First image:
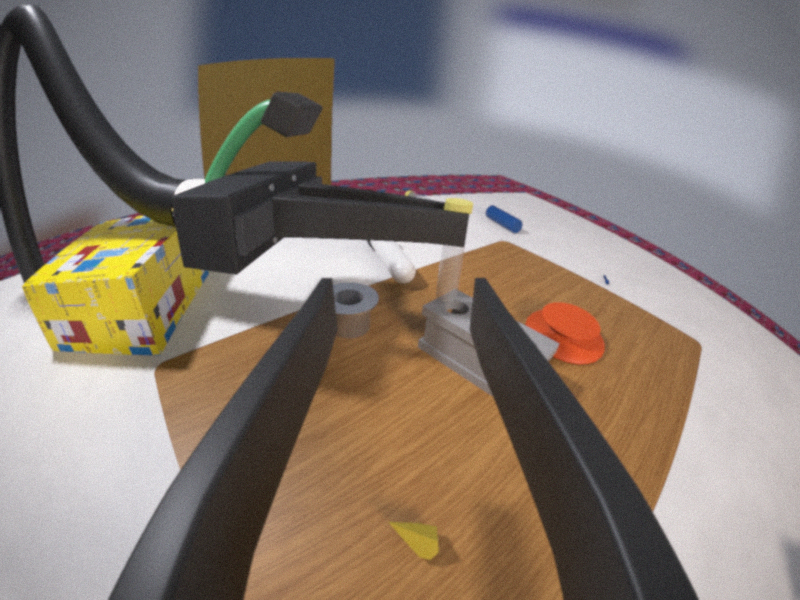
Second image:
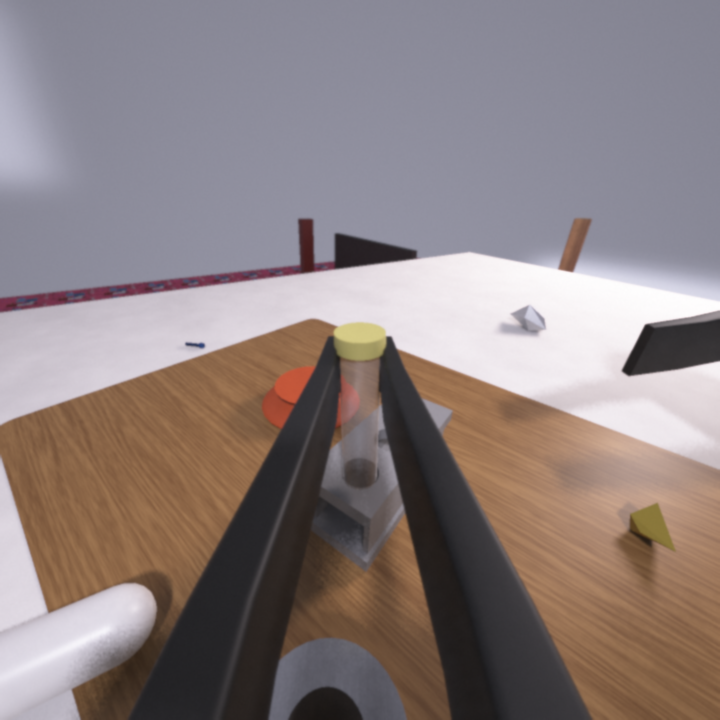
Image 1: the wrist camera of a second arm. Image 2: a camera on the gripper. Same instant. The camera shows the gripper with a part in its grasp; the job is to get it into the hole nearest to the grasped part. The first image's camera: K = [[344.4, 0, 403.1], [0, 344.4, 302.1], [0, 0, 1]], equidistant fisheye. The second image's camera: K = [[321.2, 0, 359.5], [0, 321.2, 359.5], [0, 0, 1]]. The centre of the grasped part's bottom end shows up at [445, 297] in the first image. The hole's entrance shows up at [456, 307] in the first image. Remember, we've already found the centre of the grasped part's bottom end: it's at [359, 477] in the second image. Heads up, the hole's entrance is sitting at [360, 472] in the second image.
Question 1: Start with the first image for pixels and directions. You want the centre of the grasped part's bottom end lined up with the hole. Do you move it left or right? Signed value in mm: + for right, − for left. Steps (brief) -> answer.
Bottom at [445, 297], hole at [456, 307]
Gap along the axis ≈ 6.5 mm
Pushed straight in, it lands at [444, 305]
Its miss has a component of 12.3 px left
Scale that way ≈ 1.36 px/mm
Offset = 12.3 / 1.36 = 9.0 mm
Answer: 9.0
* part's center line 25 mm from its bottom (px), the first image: [450, 266]
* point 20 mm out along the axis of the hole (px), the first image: [461, 283]
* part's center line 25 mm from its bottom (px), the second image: [359, 434]
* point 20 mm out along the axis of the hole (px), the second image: [361, 440]
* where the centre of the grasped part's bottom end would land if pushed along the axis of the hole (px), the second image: [359, 487]
